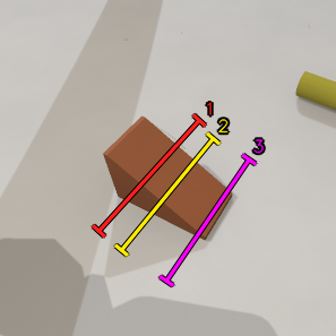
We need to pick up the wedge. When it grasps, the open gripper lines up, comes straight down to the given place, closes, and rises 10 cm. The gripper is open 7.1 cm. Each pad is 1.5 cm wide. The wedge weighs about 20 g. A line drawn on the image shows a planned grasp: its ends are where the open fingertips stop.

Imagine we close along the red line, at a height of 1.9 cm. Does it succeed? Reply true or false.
true
